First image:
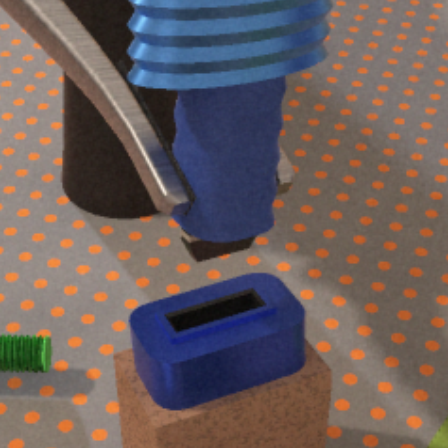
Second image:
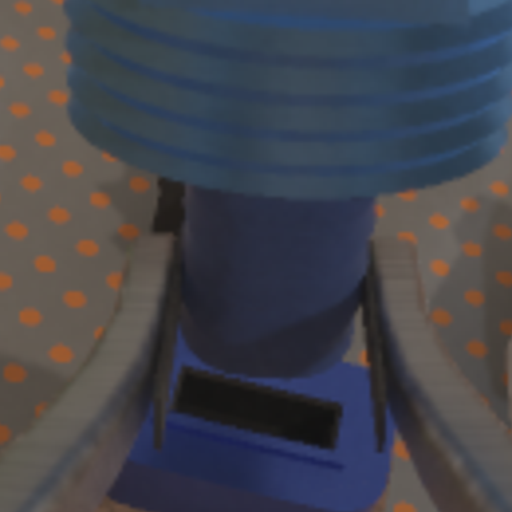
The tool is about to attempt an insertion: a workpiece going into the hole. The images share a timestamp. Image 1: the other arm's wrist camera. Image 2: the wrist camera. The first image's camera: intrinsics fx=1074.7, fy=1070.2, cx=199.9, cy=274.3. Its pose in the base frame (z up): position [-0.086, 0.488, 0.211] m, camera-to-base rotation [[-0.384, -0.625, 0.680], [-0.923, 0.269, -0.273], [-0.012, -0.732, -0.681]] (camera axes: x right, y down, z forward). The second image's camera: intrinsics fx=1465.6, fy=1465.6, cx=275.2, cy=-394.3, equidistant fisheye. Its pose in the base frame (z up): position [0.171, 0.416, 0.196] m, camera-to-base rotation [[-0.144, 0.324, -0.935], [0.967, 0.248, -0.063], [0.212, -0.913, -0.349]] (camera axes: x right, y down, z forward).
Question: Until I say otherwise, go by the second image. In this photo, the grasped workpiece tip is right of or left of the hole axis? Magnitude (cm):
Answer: left, 0.19 cm
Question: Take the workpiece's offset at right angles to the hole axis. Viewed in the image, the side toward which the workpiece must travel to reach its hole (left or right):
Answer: Right
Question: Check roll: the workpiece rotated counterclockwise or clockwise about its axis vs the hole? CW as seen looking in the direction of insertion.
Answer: counterclockwise
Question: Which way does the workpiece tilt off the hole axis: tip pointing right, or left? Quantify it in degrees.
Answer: right, 7°
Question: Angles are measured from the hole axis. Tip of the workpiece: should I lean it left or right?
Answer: Left.
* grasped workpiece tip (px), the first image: (220, 252)
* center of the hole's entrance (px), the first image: (215, 309)
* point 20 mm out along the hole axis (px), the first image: (209, 227)
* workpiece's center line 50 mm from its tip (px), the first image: (235, 4)
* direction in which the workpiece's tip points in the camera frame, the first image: [-0.04, 0.85, 0.53]
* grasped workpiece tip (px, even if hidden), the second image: (263, 345)
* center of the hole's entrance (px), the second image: (257, 408)
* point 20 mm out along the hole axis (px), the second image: (290, 322)
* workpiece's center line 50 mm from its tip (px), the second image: (297, 42)
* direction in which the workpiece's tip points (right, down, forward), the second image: [-0.07, 0.87, 0.48]
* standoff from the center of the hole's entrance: 1.37 cm
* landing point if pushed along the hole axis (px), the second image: (242, 402)
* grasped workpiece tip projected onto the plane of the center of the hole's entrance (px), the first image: (224, 307)
